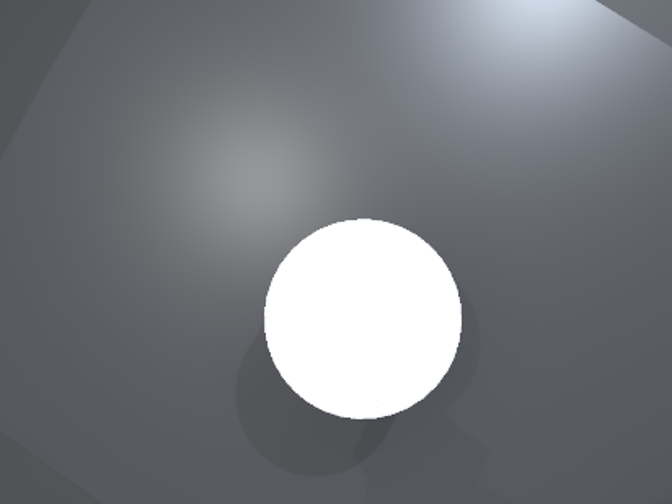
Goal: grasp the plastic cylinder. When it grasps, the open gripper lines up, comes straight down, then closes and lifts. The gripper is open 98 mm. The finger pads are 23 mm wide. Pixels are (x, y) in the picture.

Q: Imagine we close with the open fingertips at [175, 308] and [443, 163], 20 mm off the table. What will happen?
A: It slips out as the fingers close.
